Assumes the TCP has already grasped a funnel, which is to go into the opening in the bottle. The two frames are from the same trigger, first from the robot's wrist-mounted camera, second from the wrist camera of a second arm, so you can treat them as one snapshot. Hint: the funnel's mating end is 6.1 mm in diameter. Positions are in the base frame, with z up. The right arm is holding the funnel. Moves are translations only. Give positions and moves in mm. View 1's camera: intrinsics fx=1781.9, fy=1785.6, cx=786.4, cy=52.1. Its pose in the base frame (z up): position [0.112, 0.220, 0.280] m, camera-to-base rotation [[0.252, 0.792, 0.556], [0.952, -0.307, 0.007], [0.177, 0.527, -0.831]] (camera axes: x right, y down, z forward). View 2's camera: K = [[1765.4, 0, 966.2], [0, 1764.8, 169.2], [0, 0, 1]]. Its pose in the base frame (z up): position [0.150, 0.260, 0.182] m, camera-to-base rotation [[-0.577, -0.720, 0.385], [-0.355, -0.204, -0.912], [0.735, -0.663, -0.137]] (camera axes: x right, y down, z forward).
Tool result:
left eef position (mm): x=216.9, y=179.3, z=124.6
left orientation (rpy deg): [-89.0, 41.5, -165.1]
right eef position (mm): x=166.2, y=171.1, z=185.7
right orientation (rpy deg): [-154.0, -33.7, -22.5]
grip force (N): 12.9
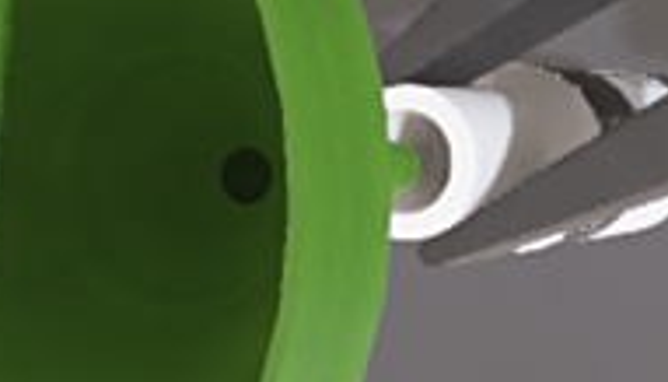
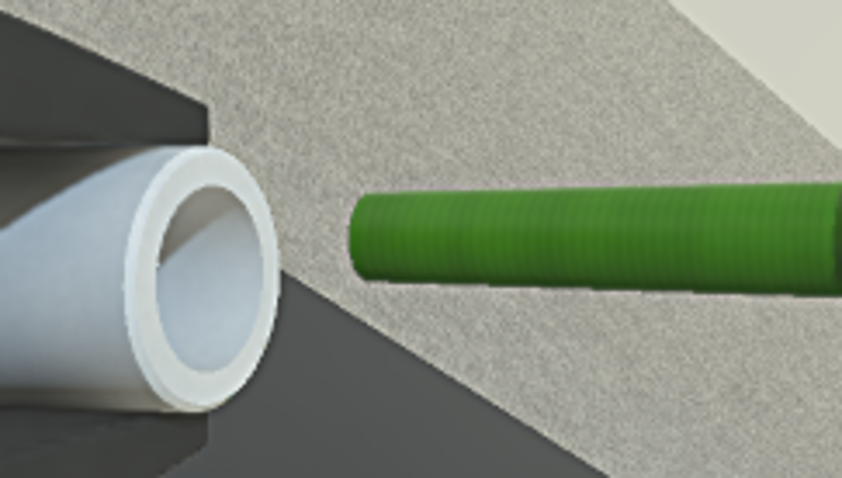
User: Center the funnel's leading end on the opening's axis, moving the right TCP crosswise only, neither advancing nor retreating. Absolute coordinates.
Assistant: x=165.5, y=166.7, z=183.9

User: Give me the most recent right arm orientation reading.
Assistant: [-154.0, -33.7, -22.5]
